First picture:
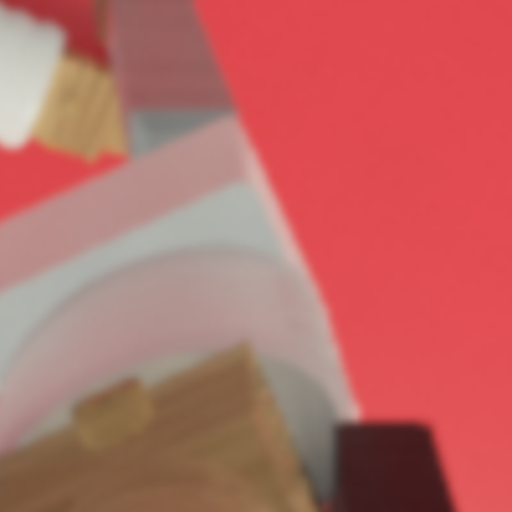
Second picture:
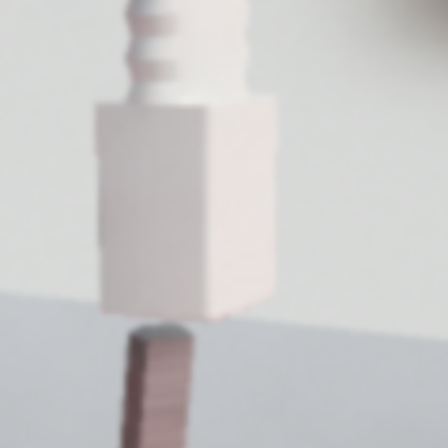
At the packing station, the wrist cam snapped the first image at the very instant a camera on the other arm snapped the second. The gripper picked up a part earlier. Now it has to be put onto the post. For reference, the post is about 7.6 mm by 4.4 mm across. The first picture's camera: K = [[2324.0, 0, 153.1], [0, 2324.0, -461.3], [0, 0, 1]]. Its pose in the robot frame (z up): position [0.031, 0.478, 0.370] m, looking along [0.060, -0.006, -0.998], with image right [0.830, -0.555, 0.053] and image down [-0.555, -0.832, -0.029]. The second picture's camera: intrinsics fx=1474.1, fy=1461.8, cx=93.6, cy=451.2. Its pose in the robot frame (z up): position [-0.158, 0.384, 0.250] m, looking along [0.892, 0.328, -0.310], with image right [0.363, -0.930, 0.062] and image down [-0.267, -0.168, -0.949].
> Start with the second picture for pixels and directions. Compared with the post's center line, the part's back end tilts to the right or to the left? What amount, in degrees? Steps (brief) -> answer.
Leading end at [188, 304]
30 mm back along its center line: [187, 53]
If it were straight, that would be at [209, 54]
The difference has a component of 21.8 px to the left
At about 8.57 px/mm, that's 21.8 / 8.57 = 2.5 mm
Its back end leans asin(2.5 / 30) = 5° that way, so its leading end points to the right
Answer: Left, 5 degrees
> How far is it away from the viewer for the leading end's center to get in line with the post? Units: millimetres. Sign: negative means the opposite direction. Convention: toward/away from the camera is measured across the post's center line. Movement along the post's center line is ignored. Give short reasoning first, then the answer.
The second picture: leading end at [188, 304], post at [162, 326]
The first picture: leading end at [158, 275], post at [185, 145]
Let g be the gap along the axis, d the offset away from the second picture's camera, and s the offset to the right in the second picture
s ≈ 3.1 mm
In the second picture it looks 2.9 mm out along the axis: 0.97 g + 0.22 d = 2.9
In the first picture it looks -4.2 mm across the axis (right is positive): 0.82 d + 0.57 s = -4.2
Solving: g = 4.6 mm, d = -7.3 mm
Answer: +7.3
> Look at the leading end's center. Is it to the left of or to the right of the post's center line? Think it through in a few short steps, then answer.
Leading end at [188, 304], post at [162, 326]
Gap along the axis ≈ 4.7 mm
Pushed straight on, it lands at [185, 340]
Its miss has a component of 24.3 px to the right
Scale that way ≈ 7.93 px/mm
Offset = 24.3 / 7.93 = 3.1 mm
Answer: Right
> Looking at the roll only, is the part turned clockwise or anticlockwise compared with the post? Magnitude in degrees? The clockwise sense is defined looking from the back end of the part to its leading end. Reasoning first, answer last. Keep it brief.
Across its leading end, its midline runs from [134, 299] to [245, 309]
Matched to the post, that would run from [151, 295] to [228, 313]
So it's rolled about 25° anticlockwise
Answer: Anticlockwise, 25 degrees
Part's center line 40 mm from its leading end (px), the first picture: [160, 448]
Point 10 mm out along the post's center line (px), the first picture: [196, 181]
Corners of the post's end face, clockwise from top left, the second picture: [140, 325], [173, 322], [183, 326], [150, 329]
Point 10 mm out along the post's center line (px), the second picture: [168, 249]
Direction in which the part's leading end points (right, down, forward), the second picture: [0.02, 0.96, 0.29]
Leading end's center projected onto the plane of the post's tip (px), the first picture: [154, 256]
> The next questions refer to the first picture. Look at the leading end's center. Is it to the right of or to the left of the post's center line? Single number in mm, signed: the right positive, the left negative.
-2.2
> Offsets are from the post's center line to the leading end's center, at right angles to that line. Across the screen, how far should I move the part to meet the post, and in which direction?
2.2 mm to the right
